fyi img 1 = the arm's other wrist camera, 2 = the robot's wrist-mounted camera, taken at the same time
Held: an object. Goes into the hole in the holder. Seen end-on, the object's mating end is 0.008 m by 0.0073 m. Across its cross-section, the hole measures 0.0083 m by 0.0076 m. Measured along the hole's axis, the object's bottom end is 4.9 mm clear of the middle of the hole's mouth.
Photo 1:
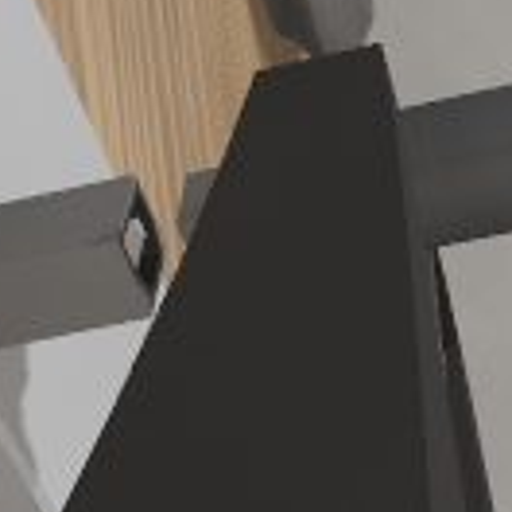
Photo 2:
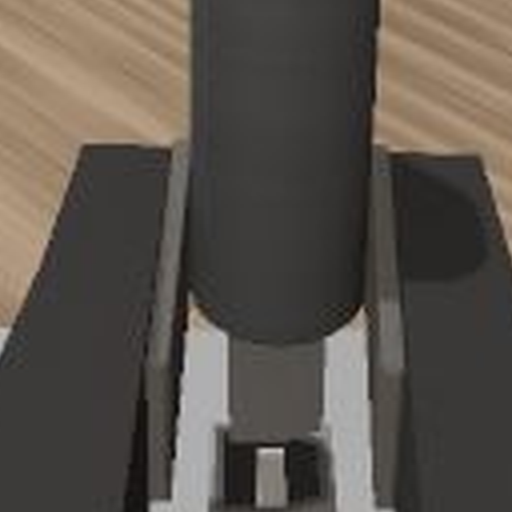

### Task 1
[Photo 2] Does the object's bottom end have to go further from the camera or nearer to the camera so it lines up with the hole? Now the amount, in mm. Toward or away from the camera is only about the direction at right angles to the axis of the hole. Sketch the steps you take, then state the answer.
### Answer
Photo 2: tip at (274, 408), hole at (271, 469)
Photo 1: tip at (192, 225), hole at (143, 244)
Let g be the gap along the axis, d the offset away from photo 2's camera, and s the offset to the right in photo 2
s ≈ 0.1 mm
In photo 2 it looks 4.7 mm out along the axis: 0.73 g + 0.69 d = 4.7
In photo 1 it looks 5.1 mm out along the axis: 0.94 g + 0.28 d + 0.19 s = 5.1
Solving: g = 4.9 mm, d = 1.6 mm
Answer: 1.6 mm nearer
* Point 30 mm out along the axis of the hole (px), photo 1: (430, 183)
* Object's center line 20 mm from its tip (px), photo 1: (380, 185)
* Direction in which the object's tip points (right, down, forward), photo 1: [-0.97, 0.22, 0.11]
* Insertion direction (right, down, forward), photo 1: [-0.97, 0.22, 0.11]
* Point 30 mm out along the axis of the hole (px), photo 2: (279, 157)
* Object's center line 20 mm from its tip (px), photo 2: (279, 202)
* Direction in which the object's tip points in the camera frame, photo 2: [0.00, 0.88, 0.47]
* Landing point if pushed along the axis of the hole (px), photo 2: (273, 455)
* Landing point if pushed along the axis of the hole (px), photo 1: (146, 235)
